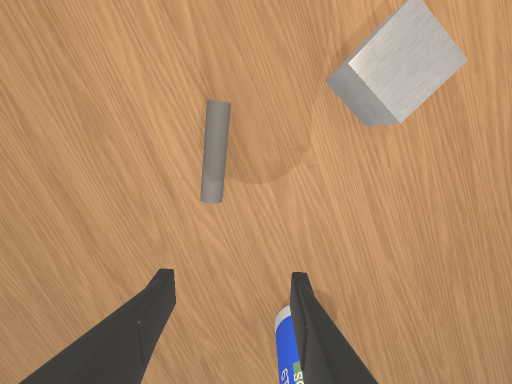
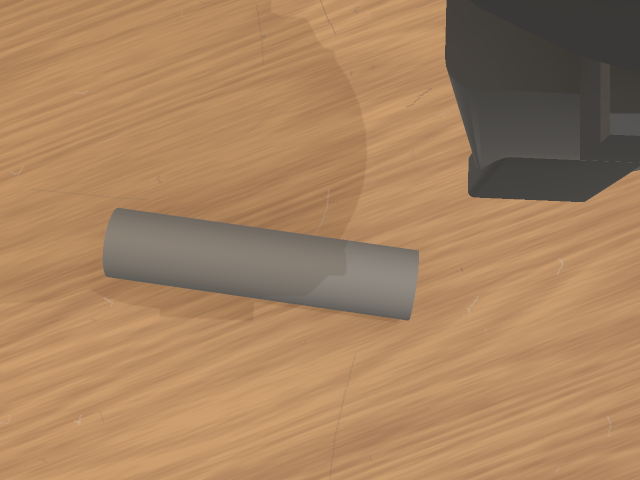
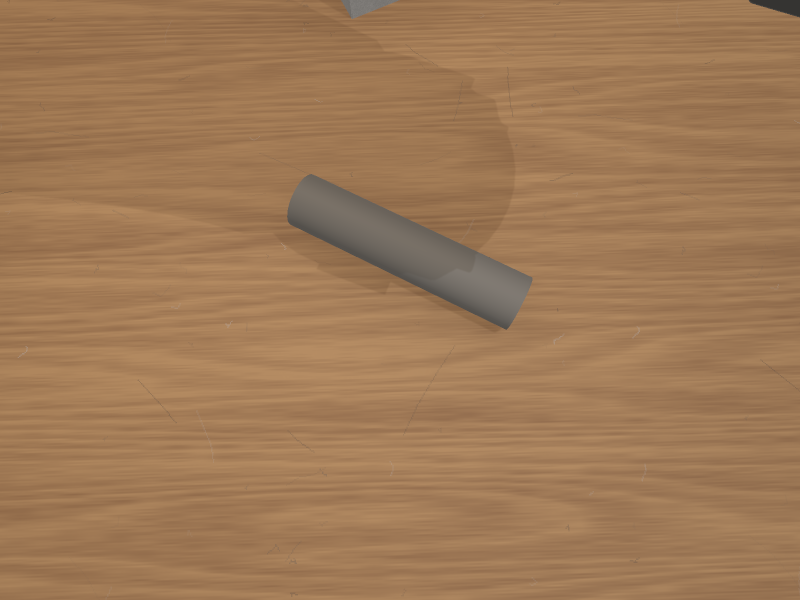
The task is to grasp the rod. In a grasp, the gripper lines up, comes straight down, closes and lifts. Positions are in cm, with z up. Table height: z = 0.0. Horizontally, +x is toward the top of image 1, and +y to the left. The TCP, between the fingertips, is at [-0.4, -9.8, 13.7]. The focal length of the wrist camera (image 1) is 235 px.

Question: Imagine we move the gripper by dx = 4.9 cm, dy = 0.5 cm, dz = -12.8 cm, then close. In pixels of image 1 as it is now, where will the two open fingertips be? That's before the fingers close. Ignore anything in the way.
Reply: [212, 154] and [268, 155]

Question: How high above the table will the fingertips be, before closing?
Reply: 0.9 cm

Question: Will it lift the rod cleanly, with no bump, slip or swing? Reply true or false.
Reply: false
